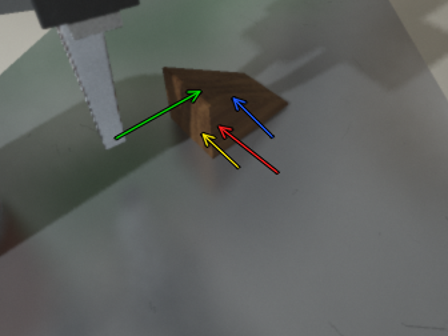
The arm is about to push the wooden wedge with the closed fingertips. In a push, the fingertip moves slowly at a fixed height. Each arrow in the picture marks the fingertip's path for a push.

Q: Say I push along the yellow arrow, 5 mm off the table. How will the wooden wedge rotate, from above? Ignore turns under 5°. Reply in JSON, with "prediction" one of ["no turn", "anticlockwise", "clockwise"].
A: {"prediction": "clockwise"}
